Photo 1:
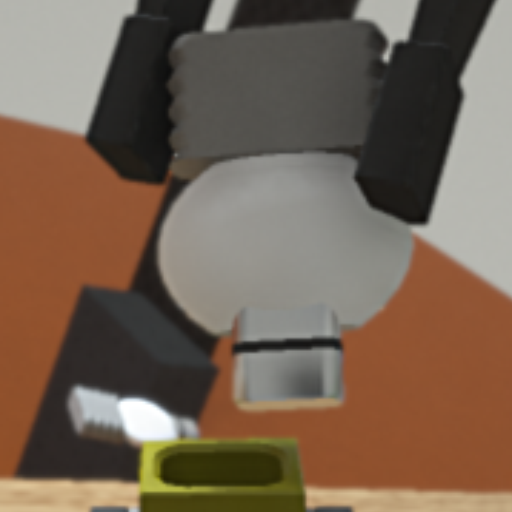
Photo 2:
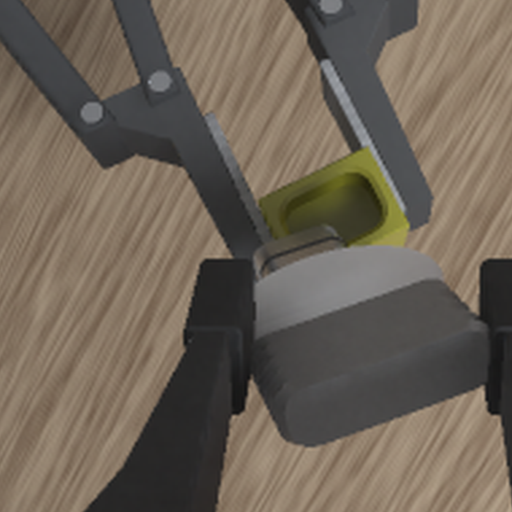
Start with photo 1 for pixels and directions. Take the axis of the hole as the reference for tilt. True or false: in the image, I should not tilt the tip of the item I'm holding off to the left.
False

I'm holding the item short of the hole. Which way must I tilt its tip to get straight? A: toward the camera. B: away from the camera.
B

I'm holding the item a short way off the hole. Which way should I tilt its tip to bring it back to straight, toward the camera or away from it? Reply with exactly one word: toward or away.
away

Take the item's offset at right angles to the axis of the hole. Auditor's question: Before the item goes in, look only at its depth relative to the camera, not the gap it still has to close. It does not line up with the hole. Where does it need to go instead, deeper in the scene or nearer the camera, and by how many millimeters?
Nearer the camera, 6.5 mm

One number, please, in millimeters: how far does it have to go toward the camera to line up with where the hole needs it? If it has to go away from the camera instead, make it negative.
+6.5 mm

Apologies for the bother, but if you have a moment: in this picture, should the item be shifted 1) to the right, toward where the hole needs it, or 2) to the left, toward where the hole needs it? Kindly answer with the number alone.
2

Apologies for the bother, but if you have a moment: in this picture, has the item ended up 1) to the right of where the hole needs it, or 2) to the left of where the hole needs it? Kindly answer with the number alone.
1

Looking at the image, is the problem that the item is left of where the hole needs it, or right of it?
It's right of it.
